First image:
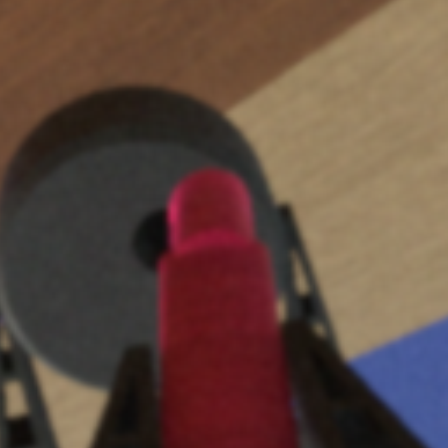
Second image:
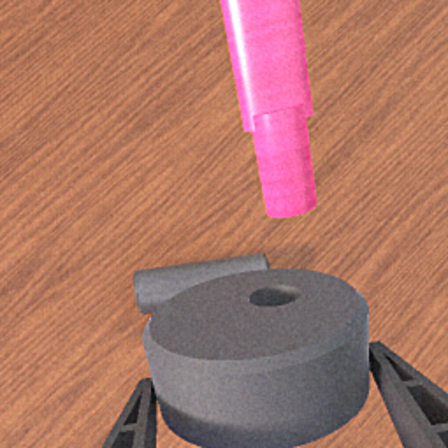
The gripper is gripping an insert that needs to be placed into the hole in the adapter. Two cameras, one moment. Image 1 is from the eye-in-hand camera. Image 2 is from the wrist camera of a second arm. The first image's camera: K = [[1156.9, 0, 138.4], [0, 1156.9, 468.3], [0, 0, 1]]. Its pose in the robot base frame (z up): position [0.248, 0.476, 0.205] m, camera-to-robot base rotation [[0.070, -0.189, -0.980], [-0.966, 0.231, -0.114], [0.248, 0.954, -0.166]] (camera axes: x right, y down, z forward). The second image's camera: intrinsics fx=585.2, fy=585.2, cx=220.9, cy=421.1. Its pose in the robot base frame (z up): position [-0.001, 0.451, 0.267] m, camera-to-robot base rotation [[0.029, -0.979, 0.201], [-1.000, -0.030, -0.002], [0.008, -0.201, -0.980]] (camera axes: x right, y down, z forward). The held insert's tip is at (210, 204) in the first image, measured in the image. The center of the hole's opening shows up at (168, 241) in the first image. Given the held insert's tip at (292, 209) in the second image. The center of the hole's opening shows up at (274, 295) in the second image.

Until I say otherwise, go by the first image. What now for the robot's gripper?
Swing the insert's rear end 4° to the right, pivoting on its tip. Shift the insert 7.9 mm to the left and 12.3 mm further from the camera. Then slide it straight in.
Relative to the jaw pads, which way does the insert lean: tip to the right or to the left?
right
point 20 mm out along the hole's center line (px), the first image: (177, 295)
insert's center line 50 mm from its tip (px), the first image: (223, 372)
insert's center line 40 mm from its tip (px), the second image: (262, 14)
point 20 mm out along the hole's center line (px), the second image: (265, 211)
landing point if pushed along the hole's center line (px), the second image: (297, 272)
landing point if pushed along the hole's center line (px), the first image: (200, 166)
